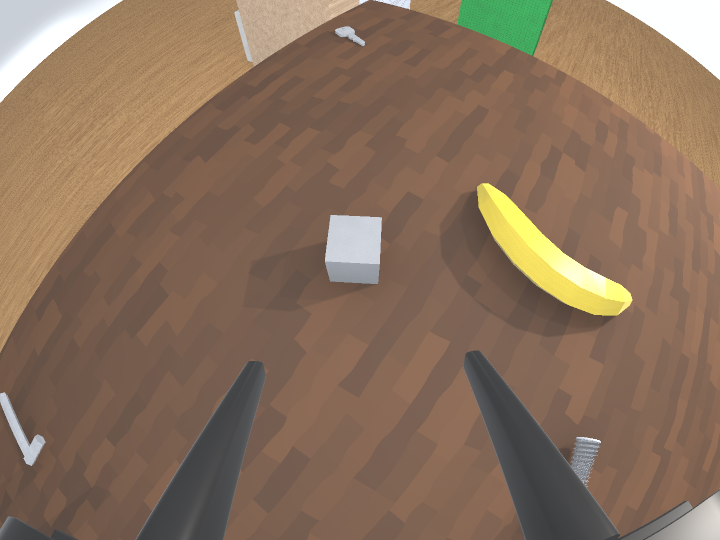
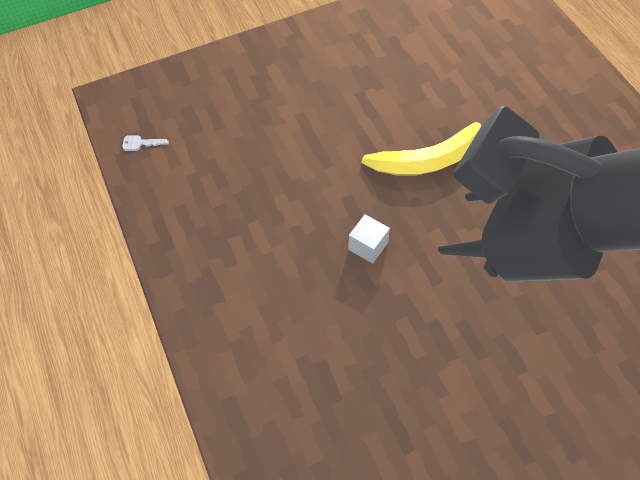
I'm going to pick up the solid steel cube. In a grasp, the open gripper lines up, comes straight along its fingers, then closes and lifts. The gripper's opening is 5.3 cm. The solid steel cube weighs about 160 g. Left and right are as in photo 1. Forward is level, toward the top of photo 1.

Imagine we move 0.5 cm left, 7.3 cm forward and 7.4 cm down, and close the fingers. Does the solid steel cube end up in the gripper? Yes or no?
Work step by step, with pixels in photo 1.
Open fingertips: [306, 249] and [404, 244]
Their height above the table: 1.9 cm
Way in: clear.
The fingers overlap it by 1.6 cm from their tips.
Width at the pads: 2.8 cm
Once gripped, the pads press on it head-on.
Weight: about 160 g
Center of mass: [355, 250]
The pads can hold that.
Answer: Yes
